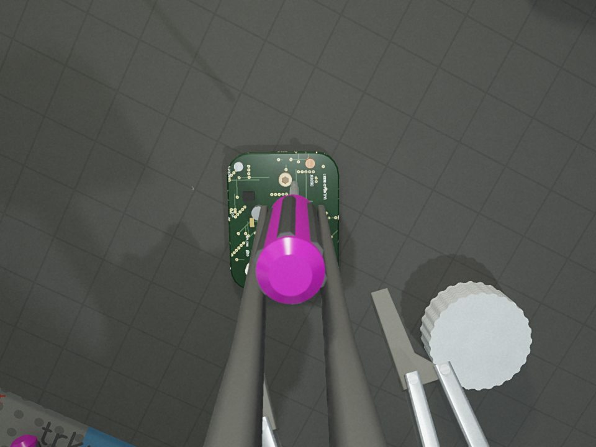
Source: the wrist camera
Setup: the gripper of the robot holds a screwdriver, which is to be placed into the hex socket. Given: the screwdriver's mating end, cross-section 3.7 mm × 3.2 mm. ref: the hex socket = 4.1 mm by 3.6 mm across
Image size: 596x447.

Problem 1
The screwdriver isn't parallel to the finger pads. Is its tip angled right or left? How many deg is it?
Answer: Right, 1 deg
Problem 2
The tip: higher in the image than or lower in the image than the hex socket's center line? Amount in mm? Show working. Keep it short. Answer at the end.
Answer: Tip at (294, 184), hex socket at (285, 180)
Gap along the axis ≈ 34.7 mm
Pushed straight in, it lands at (294, 176)
Its miss has a component of 3.3 px up in the image
Scale that way ≈ 1.87 px/mm
Offset = 3.3 / 1.87 = 1.8 mm
=> Higher, 1.8 mm
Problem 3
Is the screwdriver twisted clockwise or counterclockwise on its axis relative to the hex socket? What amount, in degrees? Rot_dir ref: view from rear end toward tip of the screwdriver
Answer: Unclear from this view: probably between 9 deg clockwise and 25 deg counterclockwise. A closer look or another angle would help.
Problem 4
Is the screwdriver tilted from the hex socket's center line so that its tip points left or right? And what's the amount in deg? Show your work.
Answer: Tip at (294, 184)
50 mm back along its center line: (293, 203)
If it were straight, that would be at (294, 199)
The difference has a component of 1.3 px left
At about 2.62 px/mm, that's 1.3 / 2.62 = 0.5 mm
Its rear end leans asin(0.5 / 50) = 1° that way, so its tip points right
=> Right, 1 deg
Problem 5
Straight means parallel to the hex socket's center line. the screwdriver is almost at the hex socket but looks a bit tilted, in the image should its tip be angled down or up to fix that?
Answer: its tip should be angled down.
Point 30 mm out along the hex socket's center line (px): (284, 187)
